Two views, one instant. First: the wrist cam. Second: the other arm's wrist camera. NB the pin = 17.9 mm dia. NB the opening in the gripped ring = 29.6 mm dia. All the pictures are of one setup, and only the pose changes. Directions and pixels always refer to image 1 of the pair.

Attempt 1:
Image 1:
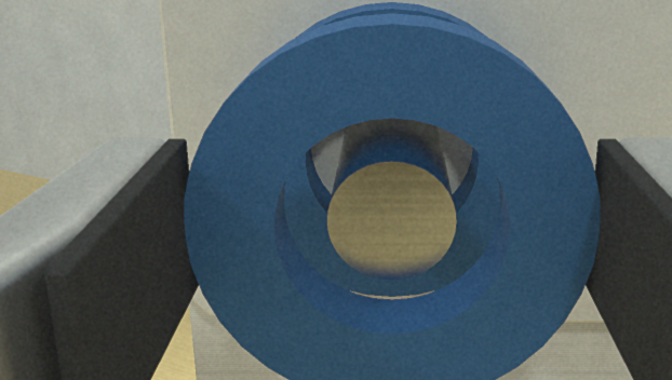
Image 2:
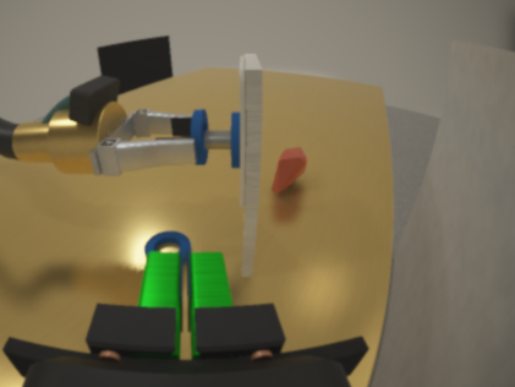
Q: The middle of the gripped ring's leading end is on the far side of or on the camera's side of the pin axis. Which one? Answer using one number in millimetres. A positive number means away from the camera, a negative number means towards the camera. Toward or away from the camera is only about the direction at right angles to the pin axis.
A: -2.8

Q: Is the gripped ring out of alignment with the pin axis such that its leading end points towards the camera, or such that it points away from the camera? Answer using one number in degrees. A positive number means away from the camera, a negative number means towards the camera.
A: 0

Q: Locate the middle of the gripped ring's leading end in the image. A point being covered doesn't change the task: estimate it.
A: [392, 203]

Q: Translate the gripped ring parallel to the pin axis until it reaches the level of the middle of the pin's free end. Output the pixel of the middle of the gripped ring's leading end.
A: [392, 203]

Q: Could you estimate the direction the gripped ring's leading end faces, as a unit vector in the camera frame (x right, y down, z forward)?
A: [0.00, -0.30, 0.95]

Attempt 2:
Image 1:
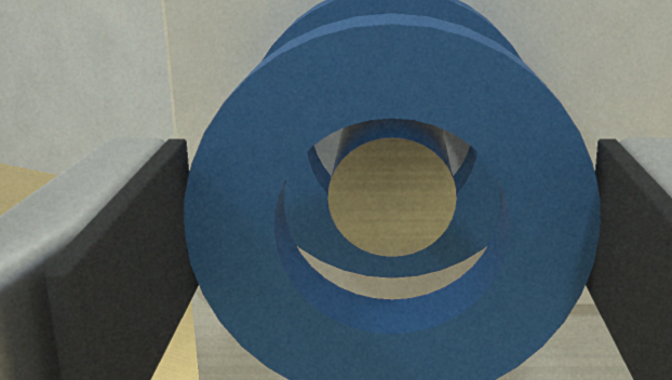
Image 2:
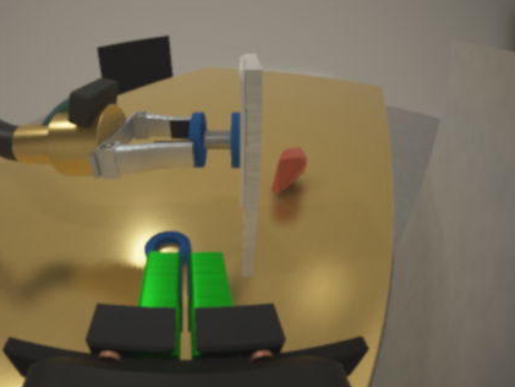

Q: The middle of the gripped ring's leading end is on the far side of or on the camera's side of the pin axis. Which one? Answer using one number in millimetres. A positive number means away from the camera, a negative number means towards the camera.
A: 0.0

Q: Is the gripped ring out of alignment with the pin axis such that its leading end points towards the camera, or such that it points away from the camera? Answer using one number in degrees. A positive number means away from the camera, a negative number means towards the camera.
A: 0

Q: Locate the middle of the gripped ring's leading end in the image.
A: [392, 203]

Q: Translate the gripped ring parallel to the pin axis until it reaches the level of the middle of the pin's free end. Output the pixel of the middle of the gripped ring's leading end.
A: [392, 198]

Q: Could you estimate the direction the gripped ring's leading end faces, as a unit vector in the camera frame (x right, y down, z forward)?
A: [0.00, -0.30, 0.95]

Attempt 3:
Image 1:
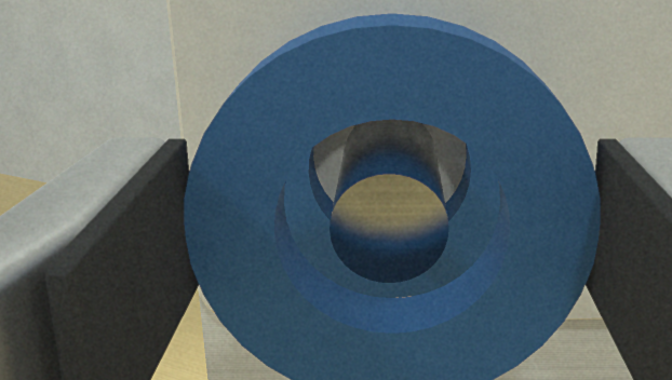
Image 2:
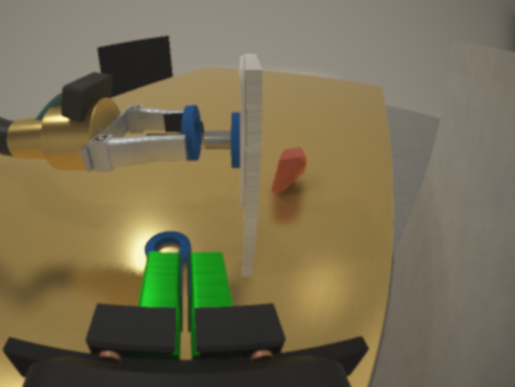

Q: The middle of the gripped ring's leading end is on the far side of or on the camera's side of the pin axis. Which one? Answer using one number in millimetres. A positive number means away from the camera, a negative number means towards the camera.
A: -7.4

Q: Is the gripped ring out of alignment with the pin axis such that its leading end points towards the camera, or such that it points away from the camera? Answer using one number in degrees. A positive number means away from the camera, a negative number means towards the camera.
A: -1

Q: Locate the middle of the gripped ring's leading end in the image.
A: [392, 203]

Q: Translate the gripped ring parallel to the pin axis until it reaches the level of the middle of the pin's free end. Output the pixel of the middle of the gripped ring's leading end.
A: [392, 183]

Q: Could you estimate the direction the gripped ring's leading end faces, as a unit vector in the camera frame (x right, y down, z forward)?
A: [0.00, -0.32, 0.95]

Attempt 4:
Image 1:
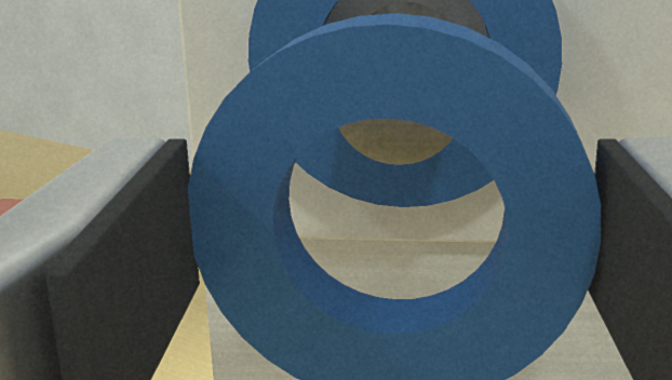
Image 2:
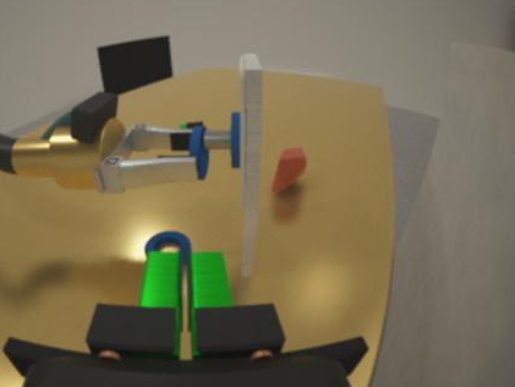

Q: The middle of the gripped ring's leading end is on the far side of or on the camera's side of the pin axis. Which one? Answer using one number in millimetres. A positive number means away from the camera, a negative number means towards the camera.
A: 13.9

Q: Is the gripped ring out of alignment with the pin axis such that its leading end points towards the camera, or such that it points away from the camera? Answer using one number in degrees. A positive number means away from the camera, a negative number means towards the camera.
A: 0

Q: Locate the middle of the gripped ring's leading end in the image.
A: [395, 203]

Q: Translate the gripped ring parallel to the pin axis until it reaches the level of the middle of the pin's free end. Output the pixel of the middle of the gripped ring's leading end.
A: [395, 198]

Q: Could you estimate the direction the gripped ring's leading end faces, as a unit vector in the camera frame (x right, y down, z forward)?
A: [0.10, -0.30, 0.95]

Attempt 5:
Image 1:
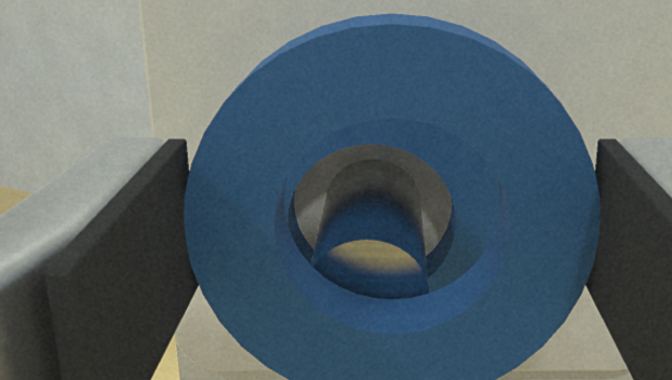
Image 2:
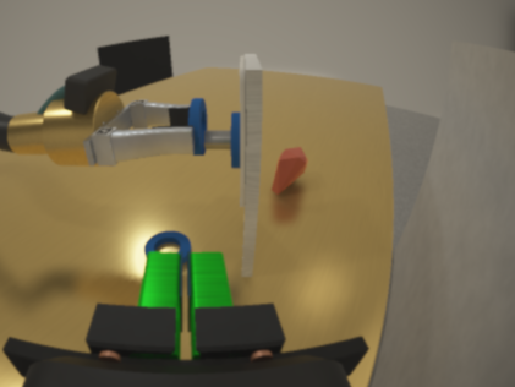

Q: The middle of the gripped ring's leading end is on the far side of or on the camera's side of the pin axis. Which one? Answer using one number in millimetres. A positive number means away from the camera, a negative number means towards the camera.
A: -14.7

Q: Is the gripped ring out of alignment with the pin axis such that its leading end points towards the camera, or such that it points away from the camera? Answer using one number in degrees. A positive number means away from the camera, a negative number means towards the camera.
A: 0

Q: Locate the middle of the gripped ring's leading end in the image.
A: [392, 203]

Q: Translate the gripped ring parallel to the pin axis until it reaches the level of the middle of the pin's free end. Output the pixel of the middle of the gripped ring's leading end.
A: [392, 202]

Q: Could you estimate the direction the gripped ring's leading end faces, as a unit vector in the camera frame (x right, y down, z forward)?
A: [0.00, -0.30, 0.95]
